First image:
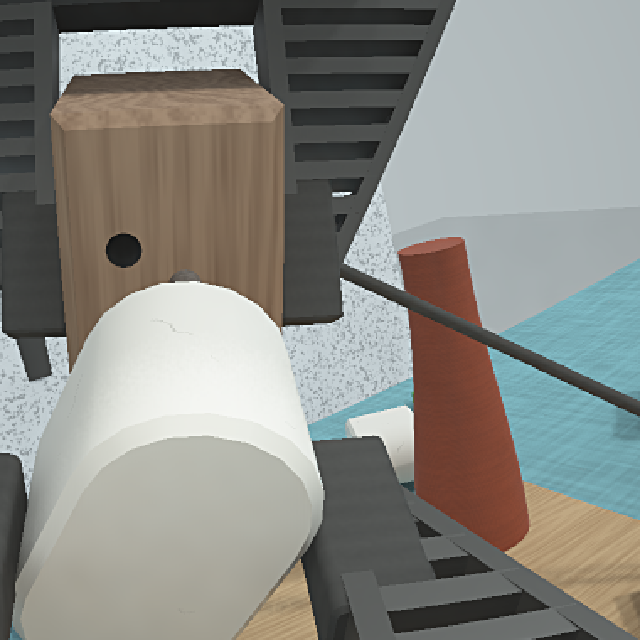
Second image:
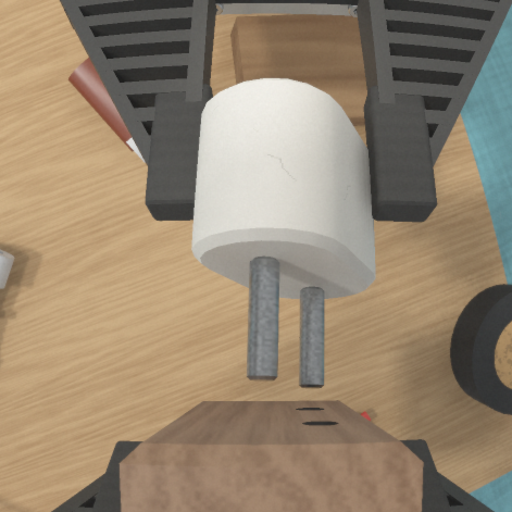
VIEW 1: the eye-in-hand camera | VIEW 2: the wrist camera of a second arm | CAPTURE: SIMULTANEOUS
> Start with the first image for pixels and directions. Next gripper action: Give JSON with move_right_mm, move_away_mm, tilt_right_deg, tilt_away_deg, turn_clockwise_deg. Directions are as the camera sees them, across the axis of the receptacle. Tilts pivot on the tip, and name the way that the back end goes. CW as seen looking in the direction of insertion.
{"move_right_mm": -3.8, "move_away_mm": -1.9, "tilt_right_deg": 1, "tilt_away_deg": -7, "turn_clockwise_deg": -25}
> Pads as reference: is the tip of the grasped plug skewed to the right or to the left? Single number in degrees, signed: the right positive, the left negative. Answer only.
+1
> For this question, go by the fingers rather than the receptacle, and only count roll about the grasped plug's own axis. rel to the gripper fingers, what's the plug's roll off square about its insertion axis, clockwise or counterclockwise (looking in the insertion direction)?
clockwise
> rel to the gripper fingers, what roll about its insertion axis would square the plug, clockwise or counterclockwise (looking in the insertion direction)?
counterclockwise
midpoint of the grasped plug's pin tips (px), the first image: (155,340)
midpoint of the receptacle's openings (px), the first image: (127,315)
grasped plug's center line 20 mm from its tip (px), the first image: (156,431)
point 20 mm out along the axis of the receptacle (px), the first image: (126,382)
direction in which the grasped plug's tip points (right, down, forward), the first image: [0.01, -0.40, 0.91]
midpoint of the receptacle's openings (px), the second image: (314,415)
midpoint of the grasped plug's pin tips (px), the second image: (289,384)
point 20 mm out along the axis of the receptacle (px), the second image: (313,283)
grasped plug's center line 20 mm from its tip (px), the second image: (291,259)
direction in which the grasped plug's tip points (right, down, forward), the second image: [-0.02, 0.98, -0.19]
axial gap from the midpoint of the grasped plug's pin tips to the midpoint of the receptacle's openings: 5 mm
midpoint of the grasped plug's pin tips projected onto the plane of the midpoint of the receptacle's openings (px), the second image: (289,414)
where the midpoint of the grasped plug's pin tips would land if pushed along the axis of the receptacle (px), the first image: (154,327)
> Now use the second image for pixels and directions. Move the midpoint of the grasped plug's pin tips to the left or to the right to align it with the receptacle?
right
